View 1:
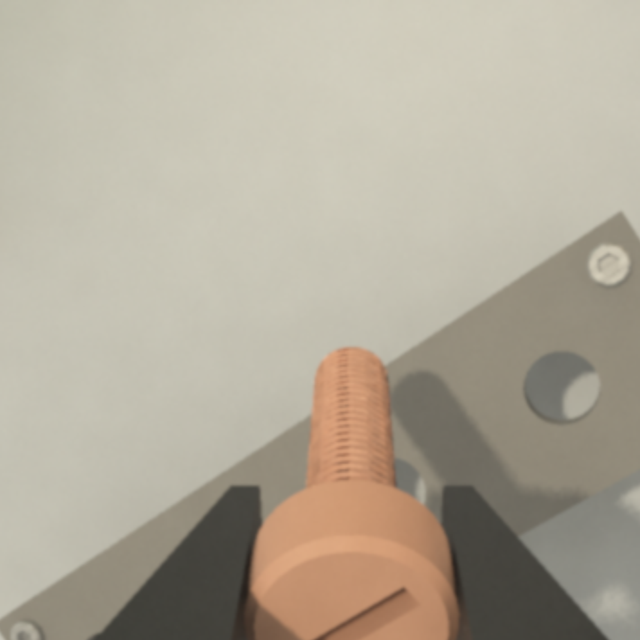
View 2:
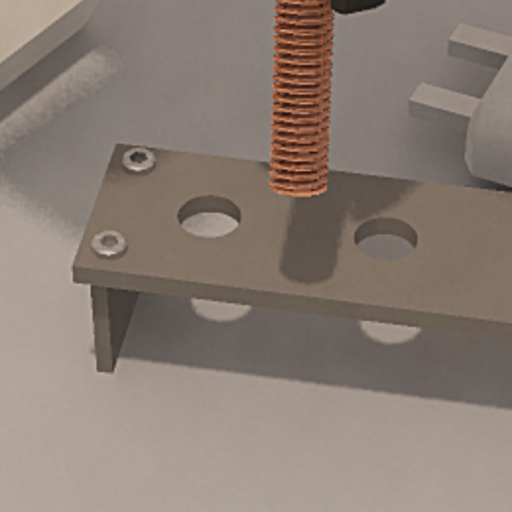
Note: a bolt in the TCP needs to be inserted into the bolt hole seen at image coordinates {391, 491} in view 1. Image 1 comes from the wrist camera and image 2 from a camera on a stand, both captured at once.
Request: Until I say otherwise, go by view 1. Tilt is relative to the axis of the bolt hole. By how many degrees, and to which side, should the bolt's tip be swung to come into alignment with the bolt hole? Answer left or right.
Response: 13.6 degrees, right
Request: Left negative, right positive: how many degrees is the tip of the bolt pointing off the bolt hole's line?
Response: -13.6°
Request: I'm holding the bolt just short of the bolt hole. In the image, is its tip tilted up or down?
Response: Up
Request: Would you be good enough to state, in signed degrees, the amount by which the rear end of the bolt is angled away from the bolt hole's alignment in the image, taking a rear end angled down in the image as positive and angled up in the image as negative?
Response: +15.9°
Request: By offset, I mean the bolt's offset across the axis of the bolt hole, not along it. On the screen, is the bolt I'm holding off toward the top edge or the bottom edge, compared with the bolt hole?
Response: top
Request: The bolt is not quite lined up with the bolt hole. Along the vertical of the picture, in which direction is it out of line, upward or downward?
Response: Upward
